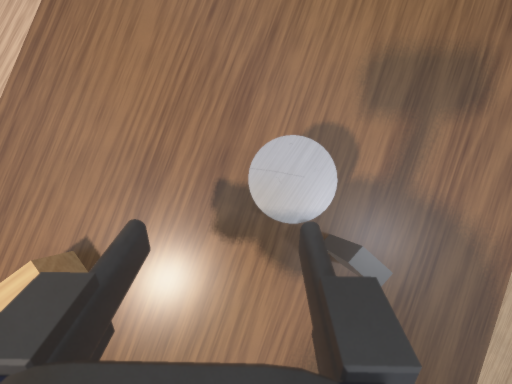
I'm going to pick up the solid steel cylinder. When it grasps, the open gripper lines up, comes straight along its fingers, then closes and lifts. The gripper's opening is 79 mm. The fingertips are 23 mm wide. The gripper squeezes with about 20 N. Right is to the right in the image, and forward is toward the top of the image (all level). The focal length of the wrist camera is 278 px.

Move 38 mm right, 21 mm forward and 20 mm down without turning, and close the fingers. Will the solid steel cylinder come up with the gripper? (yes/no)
yes

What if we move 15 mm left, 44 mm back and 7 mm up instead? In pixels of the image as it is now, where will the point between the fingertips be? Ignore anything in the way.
[190, 329]

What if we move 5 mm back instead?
[223, 249]

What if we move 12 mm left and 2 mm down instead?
[202, 237]

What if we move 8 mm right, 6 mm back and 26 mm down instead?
[242, 243]

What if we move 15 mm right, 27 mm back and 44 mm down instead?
[254, 271]

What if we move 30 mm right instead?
[281, 238]

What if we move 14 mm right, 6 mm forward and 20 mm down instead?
[252, 225]

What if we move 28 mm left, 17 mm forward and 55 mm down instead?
[195, 206]
